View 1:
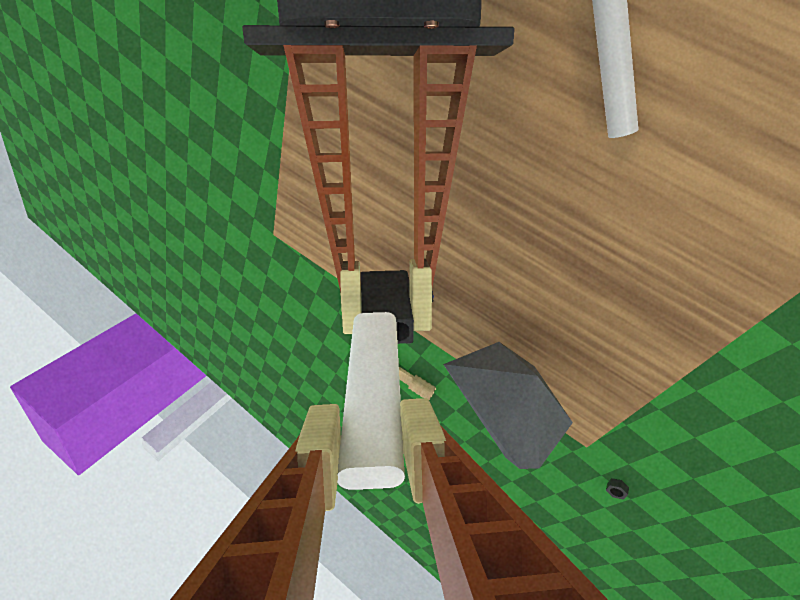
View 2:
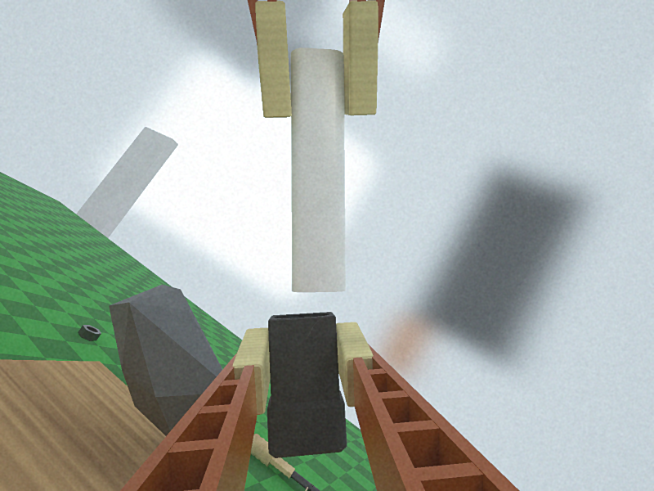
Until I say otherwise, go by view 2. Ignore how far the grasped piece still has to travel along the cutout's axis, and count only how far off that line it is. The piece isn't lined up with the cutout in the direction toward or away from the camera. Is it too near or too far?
Too near
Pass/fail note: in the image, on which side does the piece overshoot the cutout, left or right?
Right
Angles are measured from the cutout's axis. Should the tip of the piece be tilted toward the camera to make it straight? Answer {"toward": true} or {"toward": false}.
{"toward": true}
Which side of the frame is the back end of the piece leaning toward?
Right
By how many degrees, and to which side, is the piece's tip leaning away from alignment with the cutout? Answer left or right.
2 degrees, left
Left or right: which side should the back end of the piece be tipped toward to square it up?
Left
